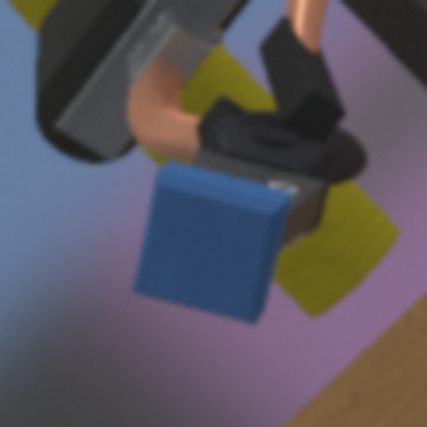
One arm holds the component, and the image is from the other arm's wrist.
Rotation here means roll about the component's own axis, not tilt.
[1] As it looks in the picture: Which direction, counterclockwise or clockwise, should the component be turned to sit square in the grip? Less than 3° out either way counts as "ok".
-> clockwise
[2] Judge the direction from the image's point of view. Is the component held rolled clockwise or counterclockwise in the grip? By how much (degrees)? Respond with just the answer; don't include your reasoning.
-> 25° counterclockwise
